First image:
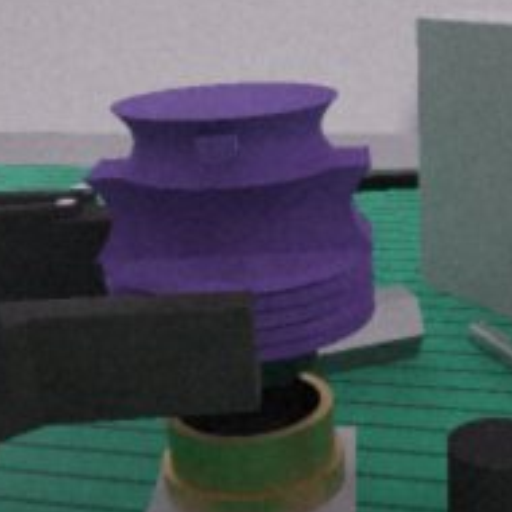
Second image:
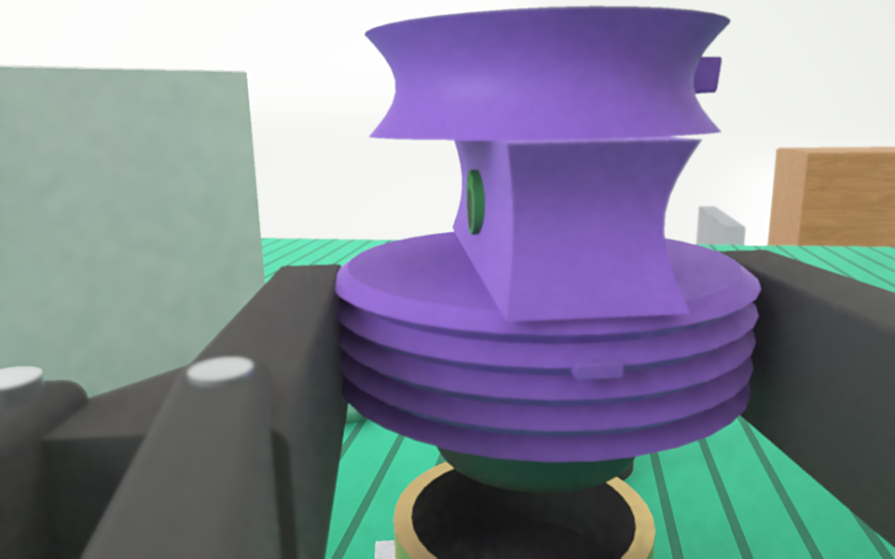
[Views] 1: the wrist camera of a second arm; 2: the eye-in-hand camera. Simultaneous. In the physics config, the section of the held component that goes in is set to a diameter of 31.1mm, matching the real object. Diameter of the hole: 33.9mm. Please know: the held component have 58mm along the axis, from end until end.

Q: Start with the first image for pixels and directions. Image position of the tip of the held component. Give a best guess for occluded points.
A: [250, 361]
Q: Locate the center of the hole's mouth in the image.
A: [249, 402]
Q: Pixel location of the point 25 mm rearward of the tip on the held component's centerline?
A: [240, 256]
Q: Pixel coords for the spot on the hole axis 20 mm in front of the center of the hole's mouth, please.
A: [241, 322]
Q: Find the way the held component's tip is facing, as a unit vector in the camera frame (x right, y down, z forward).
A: [0.05, 0.92, 0.40]
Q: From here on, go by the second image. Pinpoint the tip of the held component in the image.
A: [534, 440]
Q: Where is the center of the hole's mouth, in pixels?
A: [521, 511]
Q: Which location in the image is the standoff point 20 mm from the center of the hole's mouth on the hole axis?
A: [522, 390]
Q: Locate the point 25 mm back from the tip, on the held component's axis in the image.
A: [536, 280]
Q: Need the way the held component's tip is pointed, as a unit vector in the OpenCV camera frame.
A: [0.02, 0.97, 0.24]
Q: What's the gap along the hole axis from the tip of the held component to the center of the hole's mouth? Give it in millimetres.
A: 11.2 mm
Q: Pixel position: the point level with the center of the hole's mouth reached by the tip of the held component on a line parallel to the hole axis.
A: [533, 505]
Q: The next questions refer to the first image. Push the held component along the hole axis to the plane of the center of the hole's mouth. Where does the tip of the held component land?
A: [254, 405]
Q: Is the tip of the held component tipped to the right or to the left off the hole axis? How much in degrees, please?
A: 0.0°
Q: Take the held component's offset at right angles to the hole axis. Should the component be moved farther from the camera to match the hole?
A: Yes
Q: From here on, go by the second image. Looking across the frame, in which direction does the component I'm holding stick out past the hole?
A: To the right.
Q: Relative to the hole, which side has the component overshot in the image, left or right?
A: Right
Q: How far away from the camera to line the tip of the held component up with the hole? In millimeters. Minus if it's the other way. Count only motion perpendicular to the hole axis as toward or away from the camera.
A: -1.8
